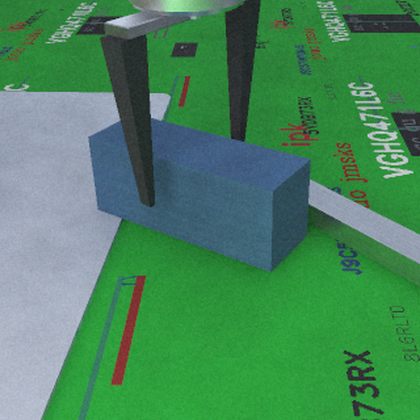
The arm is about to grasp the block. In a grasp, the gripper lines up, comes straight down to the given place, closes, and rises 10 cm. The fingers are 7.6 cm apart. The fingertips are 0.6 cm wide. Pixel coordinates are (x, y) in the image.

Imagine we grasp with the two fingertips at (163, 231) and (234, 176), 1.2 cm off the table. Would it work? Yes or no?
Yes
